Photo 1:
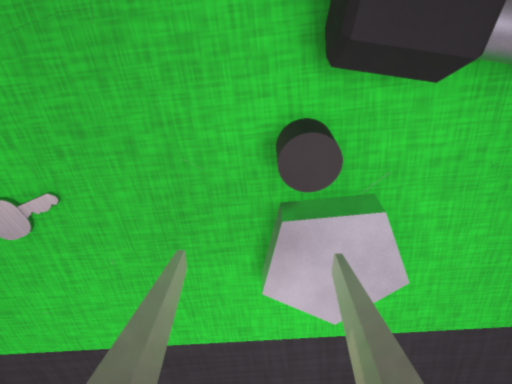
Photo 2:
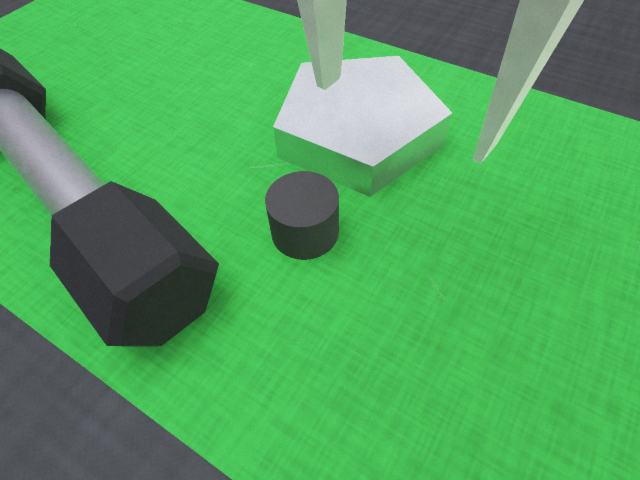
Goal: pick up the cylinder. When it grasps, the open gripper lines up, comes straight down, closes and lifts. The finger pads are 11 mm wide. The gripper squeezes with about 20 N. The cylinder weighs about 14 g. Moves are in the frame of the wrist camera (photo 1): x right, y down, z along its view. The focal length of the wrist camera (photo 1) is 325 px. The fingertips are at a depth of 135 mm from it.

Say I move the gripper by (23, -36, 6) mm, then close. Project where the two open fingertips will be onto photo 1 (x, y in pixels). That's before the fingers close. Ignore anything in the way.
(241, 172) and (382, 174)

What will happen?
The fingers miss it, and close on air.

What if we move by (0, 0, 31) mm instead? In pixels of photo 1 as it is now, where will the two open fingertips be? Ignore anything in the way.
(198, 246) and (318, 248)

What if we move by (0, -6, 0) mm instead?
(185, 243) and (332, 247)

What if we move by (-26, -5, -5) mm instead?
(117, 250) and (270, 253)

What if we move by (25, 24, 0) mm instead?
(245, 315) and (393, 319)
